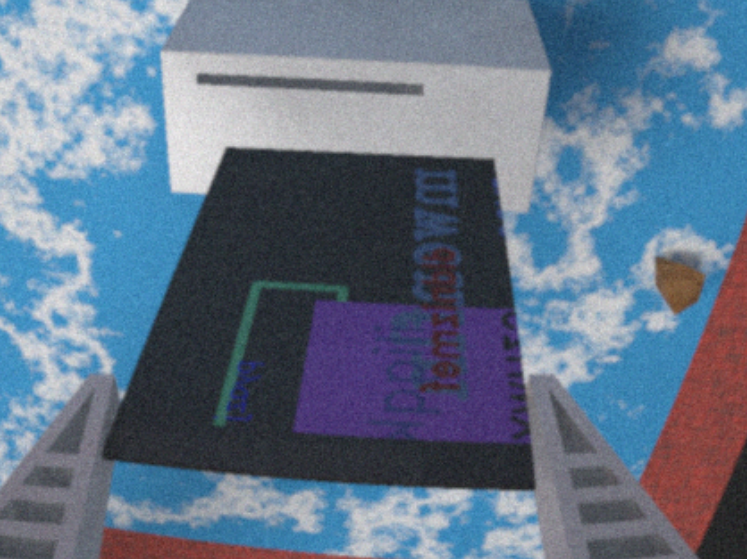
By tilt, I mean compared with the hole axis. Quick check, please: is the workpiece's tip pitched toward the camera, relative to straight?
No

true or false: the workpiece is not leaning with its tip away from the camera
false

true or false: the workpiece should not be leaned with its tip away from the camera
true

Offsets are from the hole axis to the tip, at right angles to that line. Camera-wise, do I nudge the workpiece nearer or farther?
farther

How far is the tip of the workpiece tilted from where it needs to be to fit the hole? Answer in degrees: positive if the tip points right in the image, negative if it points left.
+2°

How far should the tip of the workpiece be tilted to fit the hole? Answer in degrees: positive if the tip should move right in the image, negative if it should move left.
-2°

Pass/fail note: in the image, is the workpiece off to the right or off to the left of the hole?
Off to the right

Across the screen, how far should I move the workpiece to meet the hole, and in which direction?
13.0 mm to the left

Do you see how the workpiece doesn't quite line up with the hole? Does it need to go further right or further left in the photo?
It needs to go further left.
